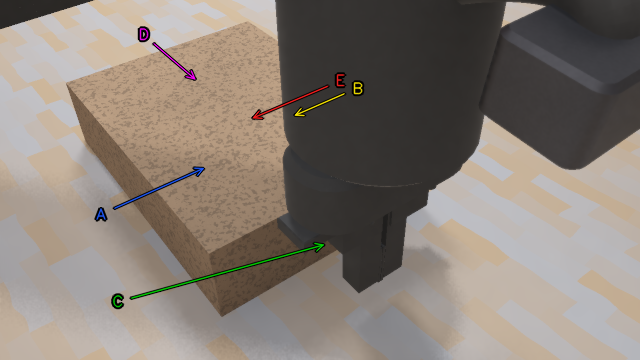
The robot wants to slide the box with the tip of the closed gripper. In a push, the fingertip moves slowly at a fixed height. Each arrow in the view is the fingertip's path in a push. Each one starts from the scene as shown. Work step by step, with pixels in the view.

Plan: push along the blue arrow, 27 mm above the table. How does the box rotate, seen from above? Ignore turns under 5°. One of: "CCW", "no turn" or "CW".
Center of mass: (237, 140)
Path: (114, 208) to (203, 168)
Looking along the push, its line passes 15 mm right of the center of mass.
Pushing on the right turns it counterclockwise.
Answer: CCW

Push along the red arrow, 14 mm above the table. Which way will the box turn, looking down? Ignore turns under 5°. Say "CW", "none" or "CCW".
Center of mass: (237, 140)
Path: (327, 86) to (253, 117)
Looking along the push, its line passes 25 mm right of the center of mass.
Pushing on the right turns it counterclockwise.
Answer: CCW

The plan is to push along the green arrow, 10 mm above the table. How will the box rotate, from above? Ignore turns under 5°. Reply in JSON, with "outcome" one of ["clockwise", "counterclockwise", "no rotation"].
Center of mass: (237, 140)
Path: (131, 298) to (323, 245)
Looking along the push, its line passes 86 mm right of the center of mass.
Pushing on the right turns it counterclockwise.
Answer: {"outcome": "counterclockwise"}
